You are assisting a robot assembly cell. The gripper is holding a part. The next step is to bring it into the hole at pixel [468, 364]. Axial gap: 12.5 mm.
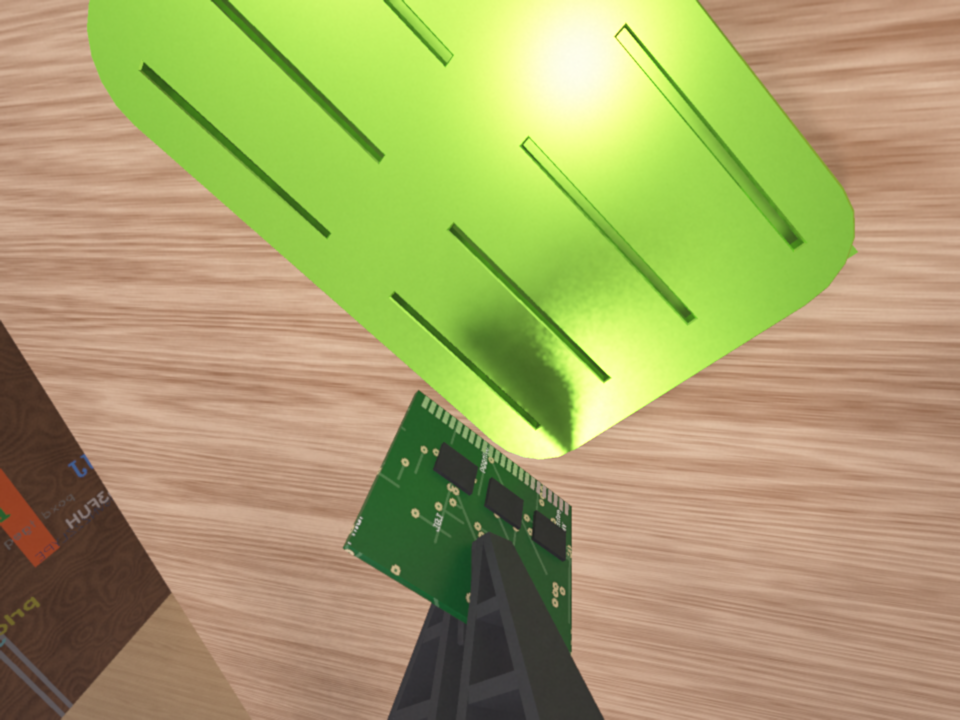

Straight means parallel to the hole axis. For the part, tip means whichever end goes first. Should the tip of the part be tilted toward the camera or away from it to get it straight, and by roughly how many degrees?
Away from the camera, 4°

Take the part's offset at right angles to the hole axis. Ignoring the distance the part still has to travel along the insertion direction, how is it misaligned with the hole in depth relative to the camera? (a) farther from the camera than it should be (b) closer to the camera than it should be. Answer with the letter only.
a

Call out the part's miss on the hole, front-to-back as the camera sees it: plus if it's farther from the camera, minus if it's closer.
+12.9 mm

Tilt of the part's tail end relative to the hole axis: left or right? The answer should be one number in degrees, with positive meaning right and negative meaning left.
4

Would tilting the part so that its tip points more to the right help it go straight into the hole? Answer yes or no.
yes
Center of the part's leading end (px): [497, 452]
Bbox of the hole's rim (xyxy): [390, 292, 540, 429]
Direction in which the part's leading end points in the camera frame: [0.17, -0.55, 0.82]
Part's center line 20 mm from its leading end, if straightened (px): [479, 515]
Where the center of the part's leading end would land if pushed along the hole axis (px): [506, 421]
